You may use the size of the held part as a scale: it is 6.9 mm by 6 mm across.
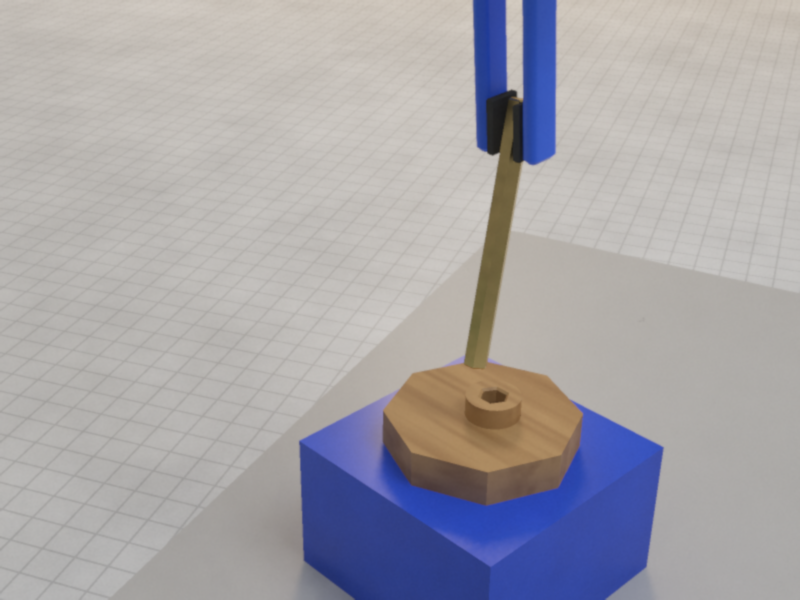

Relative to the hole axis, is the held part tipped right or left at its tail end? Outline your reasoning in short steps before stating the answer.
Lower end at (475, 365)
50 mm back along its center line: (506, 186)
If it were straight, that would be at (483, 196)
The difference has a component of 22.7 px right
At about 3.92 px/mm, that's 22.7 / 3.92 = 5.8 mm
Its tail end leans asin(5.8 / 50) = 7° that way, so its lower end points left
So: Right
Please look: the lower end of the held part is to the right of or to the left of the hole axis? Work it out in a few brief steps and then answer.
Lower end at (475, 365), hole at (493, 395)
Gap along the axis ≈ 12.4 mm
Pushed straight in, it lands at (473, 403)
Its miss has a component of 19.9 px left
Scale that way ≈ 3.6 px/mm
Offset = 19.9 / 3.6 = 5.5 mm
So: Left
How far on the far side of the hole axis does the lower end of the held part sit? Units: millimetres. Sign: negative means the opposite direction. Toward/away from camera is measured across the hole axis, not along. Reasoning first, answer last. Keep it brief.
Lower end at (475, 365), hole at (493, 395)
Gap along the axis ≈ 12.4 mm
Pushed straight in, it lands at (473, 403)
Its miss has a component of 9.9 px to the near side
Scale that way ≈ 1.97 px/mm
Offset = 9.9 / 1.97 = 5.0 mm
So: -5.0
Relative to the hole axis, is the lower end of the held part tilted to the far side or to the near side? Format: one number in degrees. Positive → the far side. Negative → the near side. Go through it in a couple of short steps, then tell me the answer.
If it were straight, the held part would be seen about 58° from end-on
It's seen about 72° from end-on
Its tail end leans 72 - 58 = 14° to the far side, so its lower end points to the near side
So: -14
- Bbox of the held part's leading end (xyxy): [465, 362, 485, 369]
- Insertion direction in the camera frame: [-0.01, 0.88, 0.48]
